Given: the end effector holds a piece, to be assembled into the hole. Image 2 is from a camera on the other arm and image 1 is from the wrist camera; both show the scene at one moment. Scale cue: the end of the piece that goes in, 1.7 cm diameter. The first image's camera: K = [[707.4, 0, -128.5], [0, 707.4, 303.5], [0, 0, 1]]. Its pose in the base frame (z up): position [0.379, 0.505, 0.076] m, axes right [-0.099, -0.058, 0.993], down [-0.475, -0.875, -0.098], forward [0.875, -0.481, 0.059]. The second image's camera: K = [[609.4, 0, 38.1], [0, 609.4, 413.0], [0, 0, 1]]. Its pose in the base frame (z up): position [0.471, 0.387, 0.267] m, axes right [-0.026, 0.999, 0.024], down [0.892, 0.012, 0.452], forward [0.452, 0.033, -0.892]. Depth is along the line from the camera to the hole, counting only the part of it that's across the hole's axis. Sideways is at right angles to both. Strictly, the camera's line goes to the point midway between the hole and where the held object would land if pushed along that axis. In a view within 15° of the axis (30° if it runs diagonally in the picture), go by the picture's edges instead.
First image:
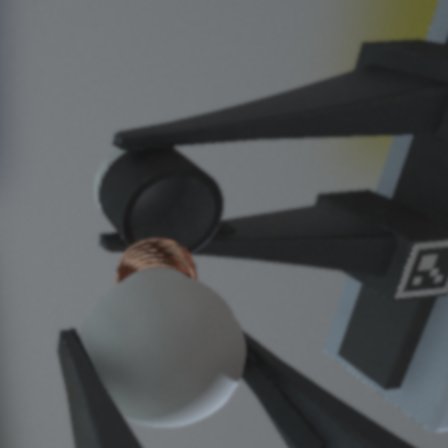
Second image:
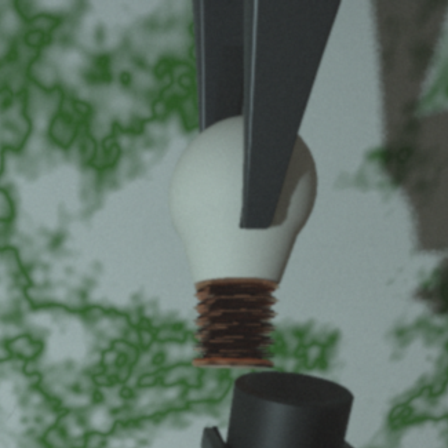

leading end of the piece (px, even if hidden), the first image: [155, 270]
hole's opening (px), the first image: [172, 216]
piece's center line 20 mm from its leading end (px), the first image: [157, 311]
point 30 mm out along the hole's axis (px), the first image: [231, 276]
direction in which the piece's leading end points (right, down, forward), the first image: [0.32, -0.46, 0.83]
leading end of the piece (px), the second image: [232, 367]
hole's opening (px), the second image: [292, 386]
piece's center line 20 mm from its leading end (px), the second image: [236, 269]
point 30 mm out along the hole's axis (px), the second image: [320, 233]
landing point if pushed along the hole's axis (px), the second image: [230, 380]
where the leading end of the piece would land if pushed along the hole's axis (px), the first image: [150, 264]
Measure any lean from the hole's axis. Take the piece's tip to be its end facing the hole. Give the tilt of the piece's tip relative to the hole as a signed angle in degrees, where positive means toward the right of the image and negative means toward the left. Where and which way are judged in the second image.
+6.0°
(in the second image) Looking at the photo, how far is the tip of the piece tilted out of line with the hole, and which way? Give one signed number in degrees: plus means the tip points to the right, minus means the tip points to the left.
6.0°
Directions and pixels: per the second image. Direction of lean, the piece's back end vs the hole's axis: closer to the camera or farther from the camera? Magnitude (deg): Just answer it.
17.0° farther
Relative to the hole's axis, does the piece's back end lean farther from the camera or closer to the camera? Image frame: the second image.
farther
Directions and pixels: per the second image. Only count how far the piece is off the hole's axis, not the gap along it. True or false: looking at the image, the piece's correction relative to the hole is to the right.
True
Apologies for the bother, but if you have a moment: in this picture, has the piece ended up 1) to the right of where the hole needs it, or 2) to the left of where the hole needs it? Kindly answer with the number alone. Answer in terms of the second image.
2
